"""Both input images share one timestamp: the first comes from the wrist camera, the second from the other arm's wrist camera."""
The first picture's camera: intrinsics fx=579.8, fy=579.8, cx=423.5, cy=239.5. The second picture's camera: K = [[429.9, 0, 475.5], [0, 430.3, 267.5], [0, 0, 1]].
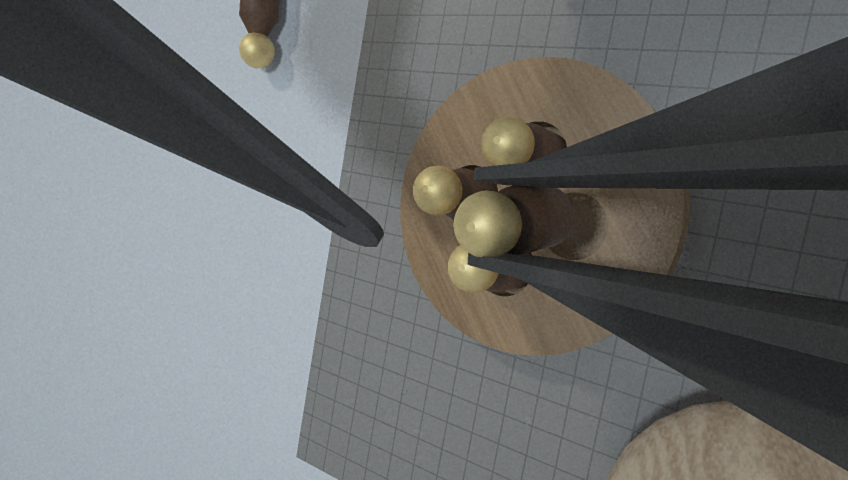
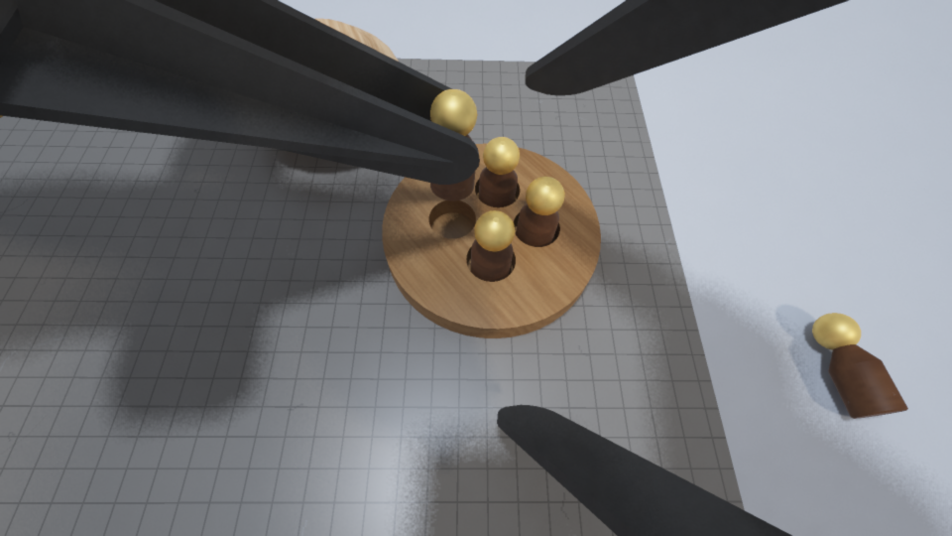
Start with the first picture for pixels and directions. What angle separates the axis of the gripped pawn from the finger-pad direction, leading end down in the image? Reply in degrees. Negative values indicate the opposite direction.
-6

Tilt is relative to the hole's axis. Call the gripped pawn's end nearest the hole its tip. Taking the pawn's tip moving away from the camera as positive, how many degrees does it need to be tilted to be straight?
2°

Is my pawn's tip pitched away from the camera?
No.

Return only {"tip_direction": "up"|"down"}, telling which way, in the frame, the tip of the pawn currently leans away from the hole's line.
{"tip_direction": "up"}
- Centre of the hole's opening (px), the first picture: x=573, y=226
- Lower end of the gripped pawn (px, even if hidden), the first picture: x=544, y=216
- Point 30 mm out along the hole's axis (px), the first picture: x=533, y=222
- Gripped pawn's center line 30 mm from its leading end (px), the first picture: x=483, y=225
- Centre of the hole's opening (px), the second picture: x=452, y=218
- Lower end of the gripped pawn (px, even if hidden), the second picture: x=452, y=185
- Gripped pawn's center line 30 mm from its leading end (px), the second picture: x=453, y=109
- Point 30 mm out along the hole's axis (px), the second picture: x=450, y=166
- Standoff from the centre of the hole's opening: 22.4 mm
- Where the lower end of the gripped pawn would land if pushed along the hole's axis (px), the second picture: x=453, y=222
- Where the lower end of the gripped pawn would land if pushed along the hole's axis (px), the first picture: x=573, y=219

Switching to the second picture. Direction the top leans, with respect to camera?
Away from the camera.
